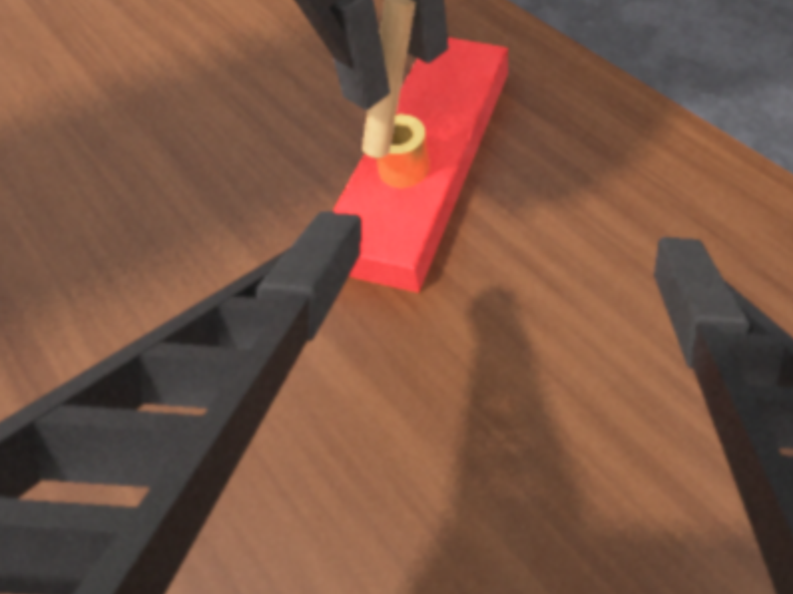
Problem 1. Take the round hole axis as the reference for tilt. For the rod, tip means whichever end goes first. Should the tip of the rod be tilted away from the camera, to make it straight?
Yes
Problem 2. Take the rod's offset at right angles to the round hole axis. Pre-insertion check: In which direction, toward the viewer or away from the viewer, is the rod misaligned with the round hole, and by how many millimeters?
Toward the viewer, 6.5 mm
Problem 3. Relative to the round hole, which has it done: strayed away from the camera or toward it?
toward
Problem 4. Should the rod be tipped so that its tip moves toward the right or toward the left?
Its tip should move toward the right.
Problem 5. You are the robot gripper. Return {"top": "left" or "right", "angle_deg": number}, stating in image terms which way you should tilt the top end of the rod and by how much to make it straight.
{"top": "left", "angle_deg": 17}
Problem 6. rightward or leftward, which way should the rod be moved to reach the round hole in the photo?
rightward
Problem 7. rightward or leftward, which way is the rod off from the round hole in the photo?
leftward
